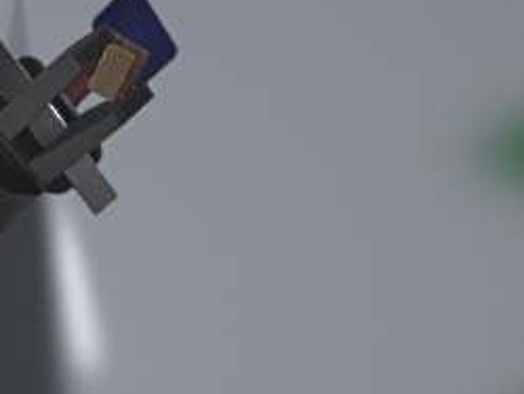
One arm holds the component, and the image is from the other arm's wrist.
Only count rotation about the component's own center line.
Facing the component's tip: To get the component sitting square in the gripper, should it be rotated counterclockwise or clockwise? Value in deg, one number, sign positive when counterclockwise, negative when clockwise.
-24
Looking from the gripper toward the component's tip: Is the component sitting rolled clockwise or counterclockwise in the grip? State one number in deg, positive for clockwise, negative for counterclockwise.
24
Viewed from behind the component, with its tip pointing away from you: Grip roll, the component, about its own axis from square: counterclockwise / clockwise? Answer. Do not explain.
clockwise
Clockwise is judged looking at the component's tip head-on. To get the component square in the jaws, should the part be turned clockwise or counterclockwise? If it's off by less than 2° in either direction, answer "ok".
clockwise
